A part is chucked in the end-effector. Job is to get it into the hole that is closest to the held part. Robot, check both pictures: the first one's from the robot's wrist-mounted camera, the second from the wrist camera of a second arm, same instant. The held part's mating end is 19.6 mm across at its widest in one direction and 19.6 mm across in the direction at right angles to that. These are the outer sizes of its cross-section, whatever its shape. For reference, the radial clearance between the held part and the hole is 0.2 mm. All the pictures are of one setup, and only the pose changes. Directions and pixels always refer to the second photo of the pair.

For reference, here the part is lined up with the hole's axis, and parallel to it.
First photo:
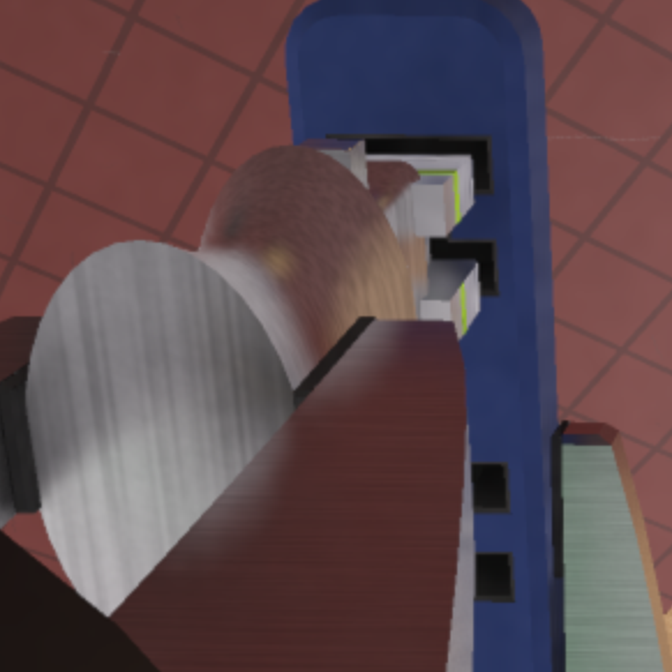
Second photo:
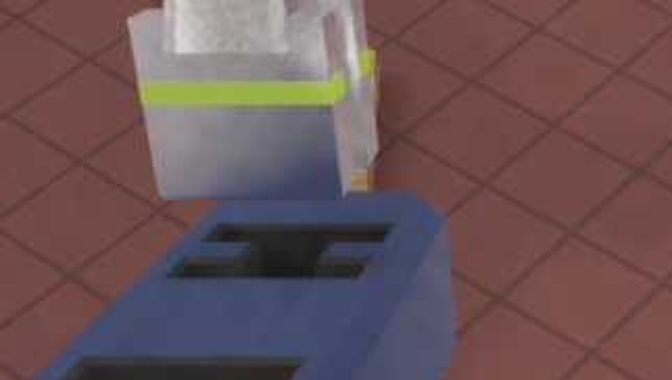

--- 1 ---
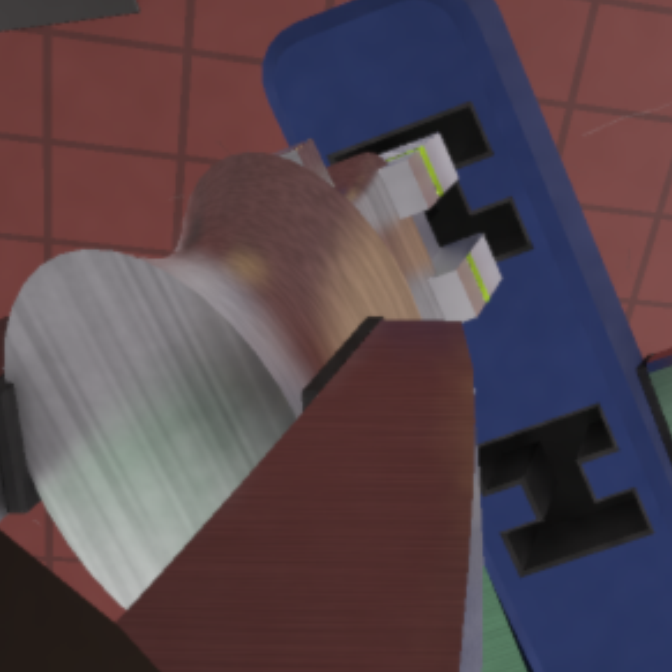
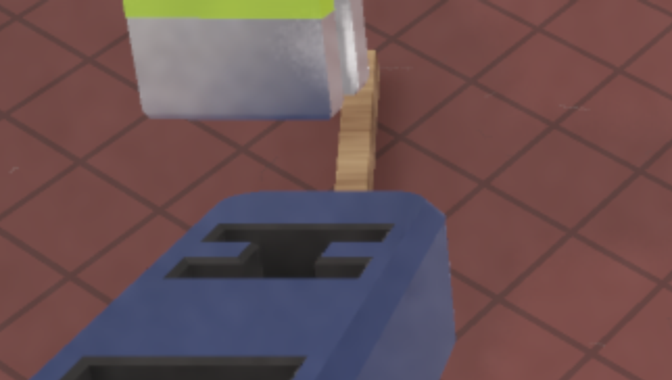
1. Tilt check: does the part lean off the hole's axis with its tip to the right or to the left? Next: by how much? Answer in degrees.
0°
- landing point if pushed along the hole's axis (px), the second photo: [284, 249]
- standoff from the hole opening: 17 mm

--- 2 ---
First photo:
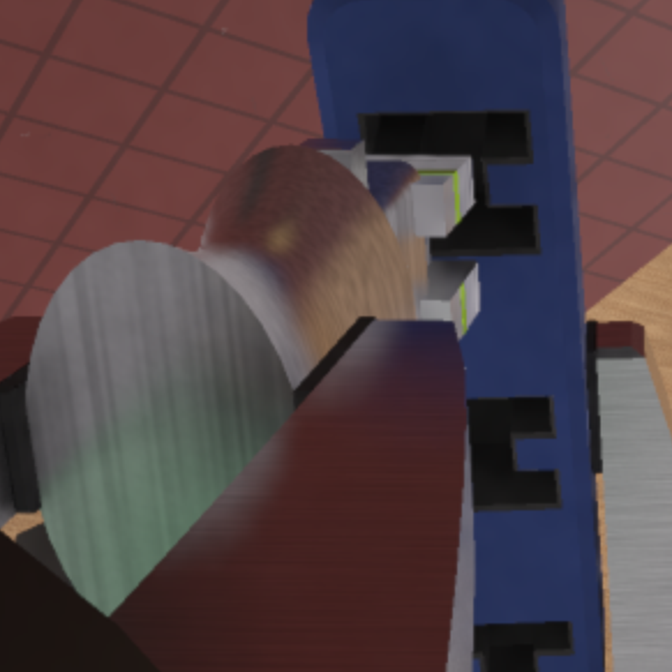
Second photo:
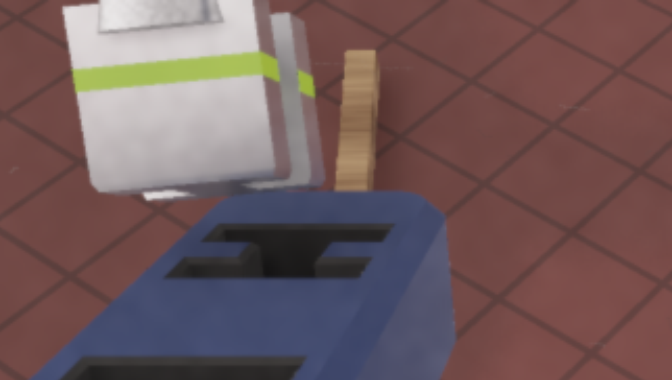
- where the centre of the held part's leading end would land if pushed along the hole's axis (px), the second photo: [226, 254]
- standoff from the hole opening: 7 mm

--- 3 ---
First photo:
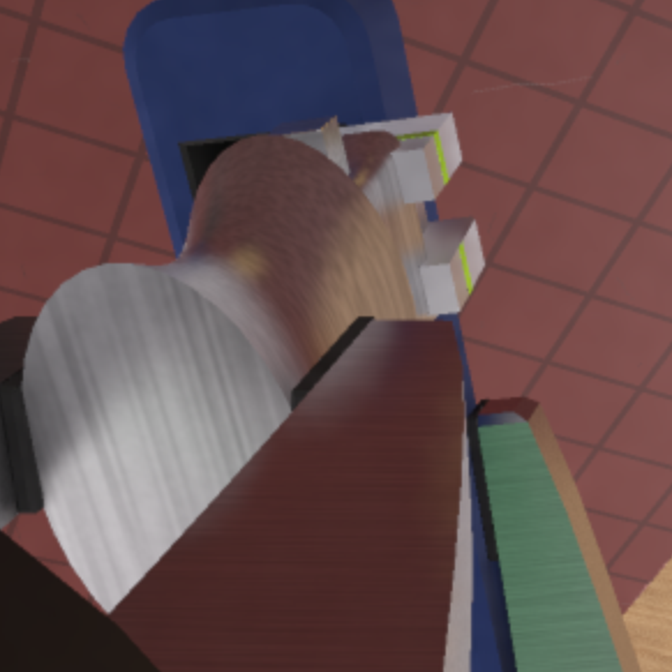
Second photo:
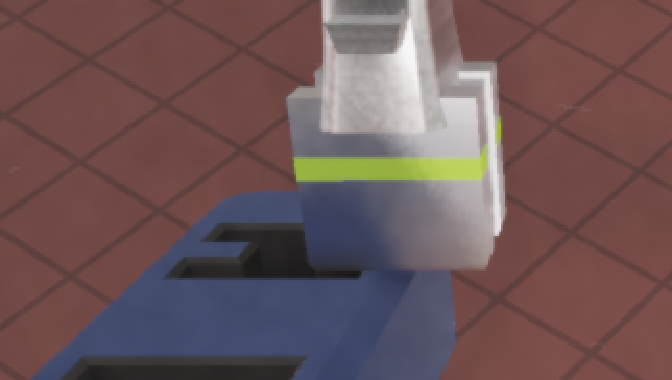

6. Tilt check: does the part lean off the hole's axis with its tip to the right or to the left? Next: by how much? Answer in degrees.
0°
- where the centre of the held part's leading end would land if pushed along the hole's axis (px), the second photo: [413, 247]
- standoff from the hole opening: 0 mm

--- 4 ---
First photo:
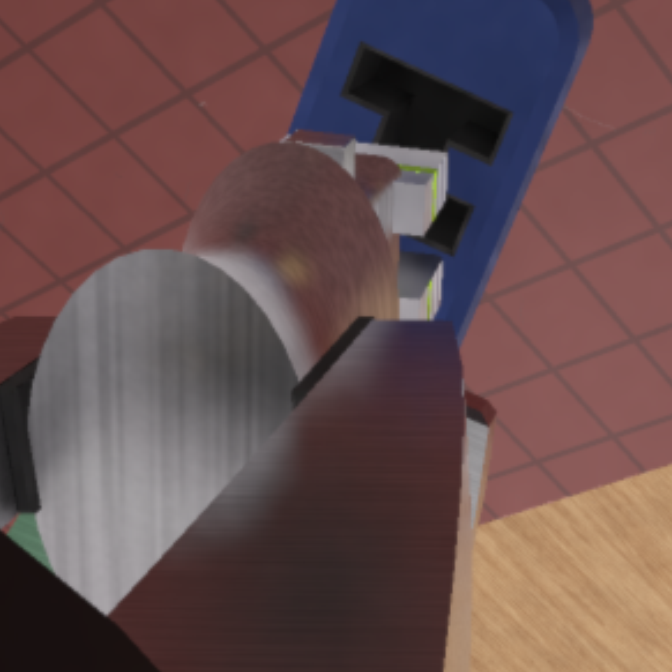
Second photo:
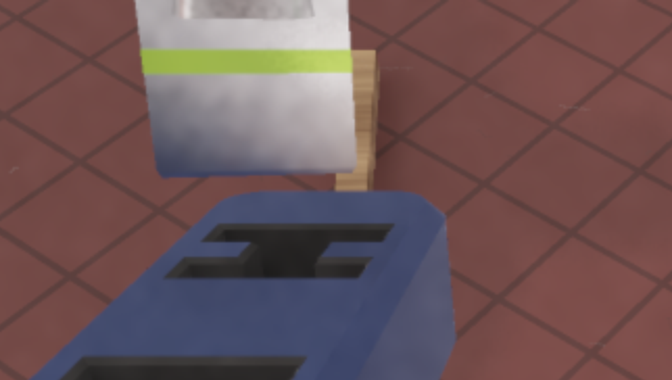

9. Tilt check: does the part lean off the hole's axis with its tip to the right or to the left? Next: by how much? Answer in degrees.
left, 3°
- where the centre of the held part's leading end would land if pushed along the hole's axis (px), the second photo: [270, 267]
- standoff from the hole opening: 13 mm

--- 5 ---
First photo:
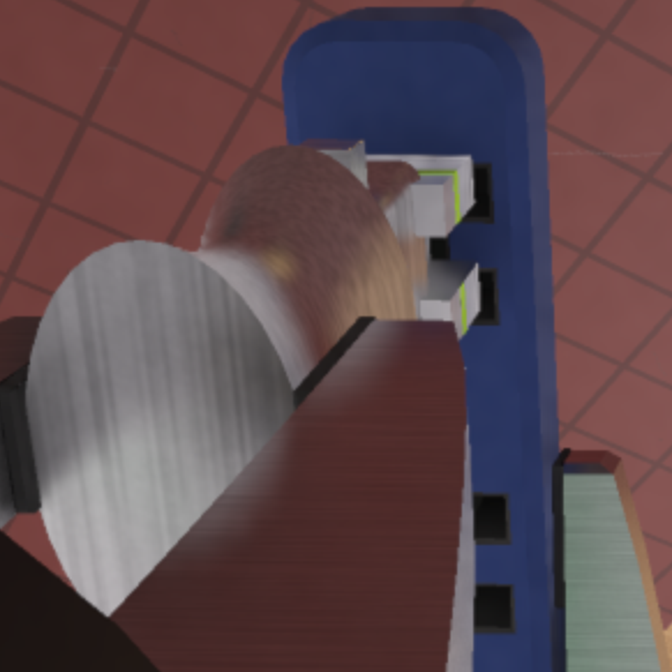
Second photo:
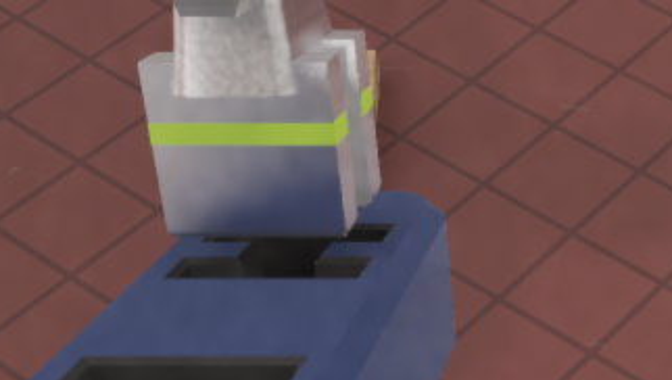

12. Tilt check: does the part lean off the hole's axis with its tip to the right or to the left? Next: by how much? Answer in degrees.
0°
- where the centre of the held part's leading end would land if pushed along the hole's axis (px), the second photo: [284, 242]
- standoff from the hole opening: 3 mm
